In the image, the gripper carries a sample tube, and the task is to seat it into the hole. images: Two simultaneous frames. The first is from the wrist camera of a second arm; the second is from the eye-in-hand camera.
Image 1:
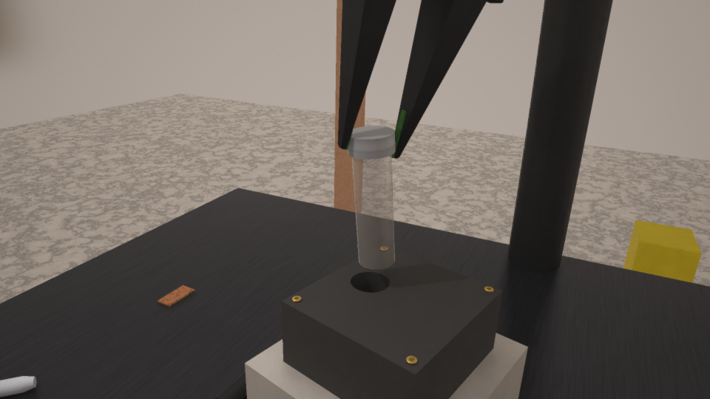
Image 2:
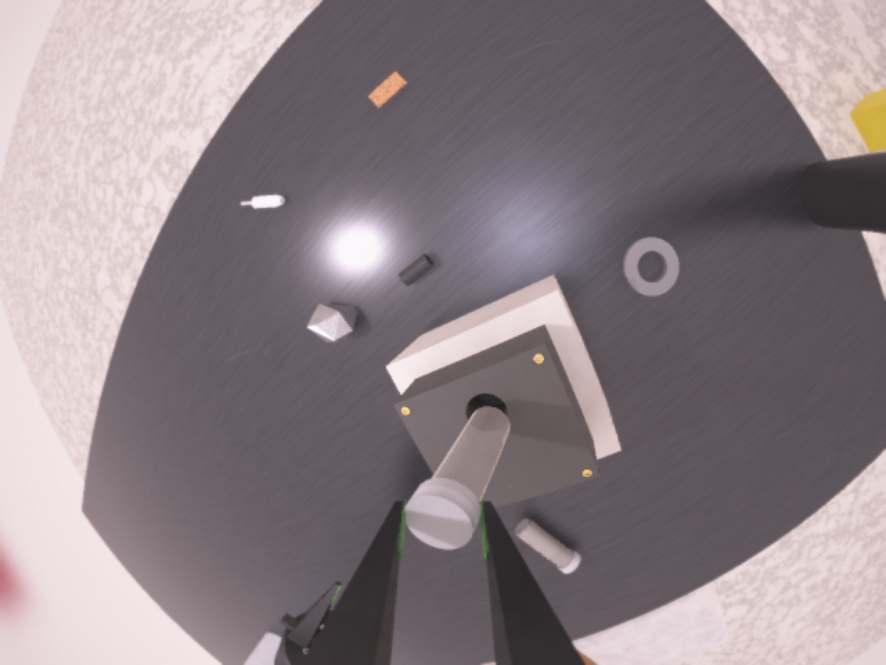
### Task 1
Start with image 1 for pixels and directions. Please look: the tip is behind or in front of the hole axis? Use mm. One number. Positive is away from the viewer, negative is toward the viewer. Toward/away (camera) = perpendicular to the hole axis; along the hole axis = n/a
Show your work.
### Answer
Image 1: tip at [376, 261], hole at [370, 281]
Image 2: tip at [490, 424], hole at [486, 412]
Let g be the gap along the axis, d the offset away from image 1's camera, and s the offset to the right in image 1
s ≈ 3.2 mm
In image 1 it looks 11.0 mm out along the axis: 0.86 g + 0.52 d = 11.0
In image 2 it looks 4.7 mm out along the axis: 0.47 g - 0.86 d + 0.19 s = 4.7
Solving: g = 11.8 mm, d = 1.7 mm
So: +1.7
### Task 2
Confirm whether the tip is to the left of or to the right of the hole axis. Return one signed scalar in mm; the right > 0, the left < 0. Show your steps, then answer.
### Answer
Tip at [376, 261], hole at [370, 281]
Gap along the axis ≈ 11.8 mm
Pushed straight in, it lands at [375, 280]
Its miss has a component of 5.8 px to the right
Scale that way ≈ 1.81 px/mm
Offset = 5.8 / 1.81 = 3.2 mm
So: +3.2
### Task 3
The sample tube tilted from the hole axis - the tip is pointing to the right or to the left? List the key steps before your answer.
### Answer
Tip at [376, 261]
50 mm back along its center line: [372, 176]
If it were straight, that would be at [381, 175]
The difference has a component of 8.4 px to the left
At about 1.97 px/mm, that's 8.4 / 1.97 = 4.3 mm
Its tail end leans asin(4.3 / 50) = 5° that way, so its tip points to the right
So: Right
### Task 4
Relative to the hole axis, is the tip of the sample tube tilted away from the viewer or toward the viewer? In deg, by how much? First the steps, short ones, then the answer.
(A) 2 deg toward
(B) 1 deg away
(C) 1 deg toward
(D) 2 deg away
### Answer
If it were straight, the sample tube would be seen about 61° from end-on
It's seen about 59° from end-on
Its tail end leans 61 - 59 = 2° toward the viewer, so its tip points away from the viewer
So: D
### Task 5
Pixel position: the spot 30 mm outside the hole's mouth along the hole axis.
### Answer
[372, 232]
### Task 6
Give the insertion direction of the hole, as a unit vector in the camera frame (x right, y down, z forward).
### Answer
[-0.03, 0.93, 0.36]
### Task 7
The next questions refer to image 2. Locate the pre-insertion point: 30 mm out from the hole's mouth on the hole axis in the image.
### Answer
[476, 443]
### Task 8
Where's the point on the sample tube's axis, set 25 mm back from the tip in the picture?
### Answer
[476, 450]
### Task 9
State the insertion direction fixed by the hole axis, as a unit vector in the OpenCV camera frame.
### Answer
[0.25, -0.26, 0.93]
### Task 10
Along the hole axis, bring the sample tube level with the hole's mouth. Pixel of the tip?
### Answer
[493, 413]
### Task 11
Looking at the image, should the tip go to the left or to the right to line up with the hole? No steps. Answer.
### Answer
Left
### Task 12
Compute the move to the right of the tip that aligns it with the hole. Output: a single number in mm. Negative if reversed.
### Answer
-3.5
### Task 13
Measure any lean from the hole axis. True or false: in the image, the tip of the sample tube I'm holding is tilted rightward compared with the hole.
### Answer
True
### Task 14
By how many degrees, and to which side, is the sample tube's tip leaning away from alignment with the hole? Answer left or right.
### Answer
5 degrees, right
